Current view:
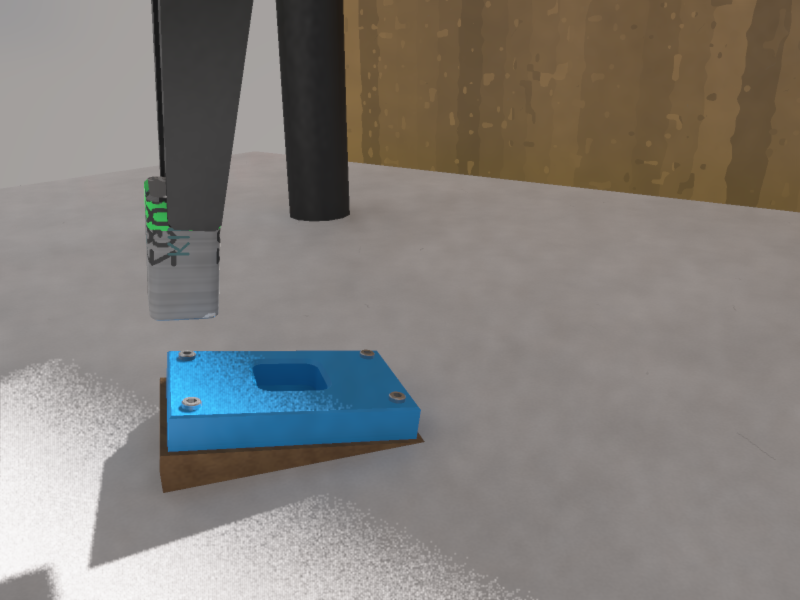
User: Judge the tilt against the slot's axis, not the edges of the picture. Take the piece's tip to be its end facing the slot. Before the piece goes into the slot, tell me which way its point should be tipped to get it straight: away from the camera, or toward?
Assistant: Toward

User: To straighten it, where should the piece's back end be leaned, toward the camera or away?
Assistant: It should be leaned away from the camera.

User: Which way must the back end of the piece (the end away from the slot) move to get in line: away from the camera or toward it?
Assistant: Away from the camera

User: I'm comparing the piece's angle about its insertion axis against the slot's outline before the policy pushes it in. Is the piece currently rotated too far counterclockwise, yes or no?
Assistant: Yes.

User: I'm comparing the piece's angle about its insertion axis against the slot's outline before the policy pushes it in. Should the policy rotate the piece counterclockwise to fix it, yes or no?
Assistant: No.

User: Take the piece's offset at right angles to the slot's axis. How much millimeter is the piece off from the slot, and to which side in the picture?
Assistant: 30.6 mm to the left

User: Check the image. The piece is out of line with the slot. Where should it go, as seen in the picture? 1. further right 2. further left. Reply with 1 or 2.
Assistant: 1

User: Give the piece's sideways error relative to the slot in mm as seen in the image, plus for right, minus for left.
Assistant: -30.6 mm

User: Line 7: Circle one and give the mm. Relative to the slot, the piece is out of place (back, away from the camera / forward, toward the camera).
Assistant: Forward, toward the camera, 4.4 mm

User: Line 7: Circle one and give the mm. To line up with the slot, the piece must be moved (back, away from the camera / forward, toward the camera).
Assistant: Back, away from the camera, 4.4 mm

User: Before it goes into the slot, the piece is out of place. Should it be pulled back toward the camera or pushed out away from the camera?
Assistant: Pushed out
